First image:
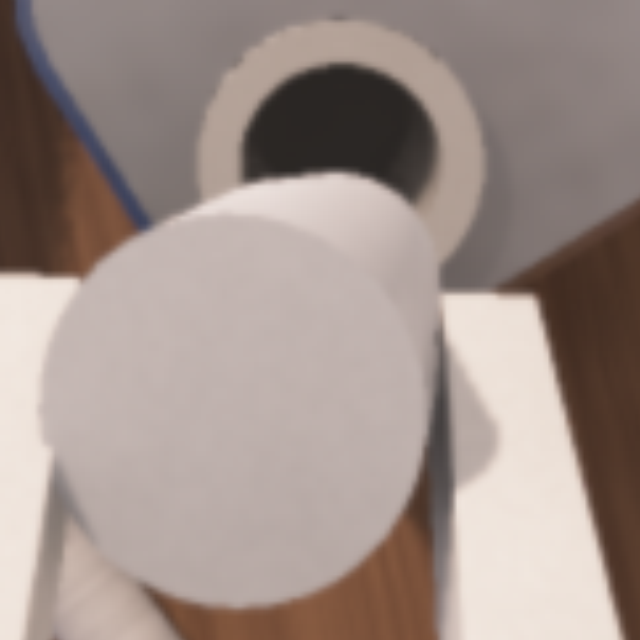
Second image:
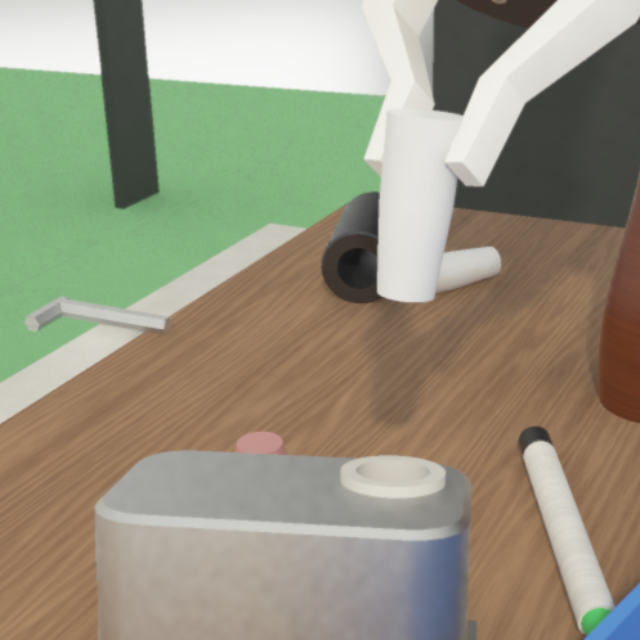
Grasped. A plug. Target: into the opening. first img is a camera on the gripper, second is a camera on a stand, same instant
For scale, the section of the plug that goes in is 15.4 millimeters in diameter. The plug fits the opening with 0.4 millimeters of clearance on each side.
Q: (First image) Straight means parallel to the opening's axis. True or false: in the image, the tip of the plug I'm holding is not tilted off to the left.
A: True
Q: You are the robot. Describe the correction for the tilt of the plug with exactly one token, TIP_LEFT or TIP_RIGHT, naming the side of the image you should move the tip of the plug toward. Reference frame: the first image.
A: TIP_LEFT
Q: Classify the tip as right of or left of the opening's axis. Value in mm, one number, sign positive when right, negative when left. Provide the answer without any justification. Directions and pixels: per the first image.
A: -1.5
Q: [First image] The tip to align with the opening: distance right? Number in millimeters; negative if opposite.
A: 1.5
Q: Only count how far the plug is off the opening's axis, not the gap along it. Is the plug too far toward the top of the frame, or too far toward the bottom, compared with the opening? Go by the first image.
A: Too far toward the bottom
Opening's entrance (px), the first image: (340, 163)
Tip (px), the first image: (336, 275)
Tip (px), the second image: (405, 294)
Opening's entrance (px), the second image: (392, 470)
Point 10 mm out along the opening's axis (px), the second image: (393, 426)
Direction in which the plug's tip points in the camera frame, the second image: [-0.08, 0.95, 0.30]
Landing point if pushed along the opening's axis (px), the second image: (402, 470)
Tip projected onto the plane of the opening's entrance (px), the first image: (322, 181)
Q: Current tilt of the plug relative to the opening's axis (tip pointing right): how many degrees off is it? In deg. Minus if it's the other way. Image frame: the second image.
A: -5
